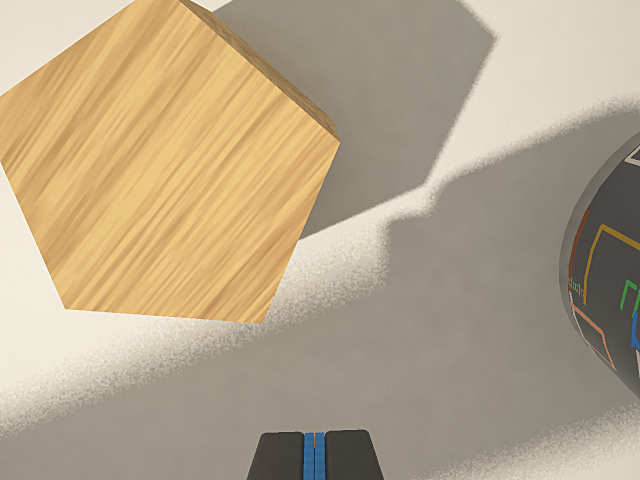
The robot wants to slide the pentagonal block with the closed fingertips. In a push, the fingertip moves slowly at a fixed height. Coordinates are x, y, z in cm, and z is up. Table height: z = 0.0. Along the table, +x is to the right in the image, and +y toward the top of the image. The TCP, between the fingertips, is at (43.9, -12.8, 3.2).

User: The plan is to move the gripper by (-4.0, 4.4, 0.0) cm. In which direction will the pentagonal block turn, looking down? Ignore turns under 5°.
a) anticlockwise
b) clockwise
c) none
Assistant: b
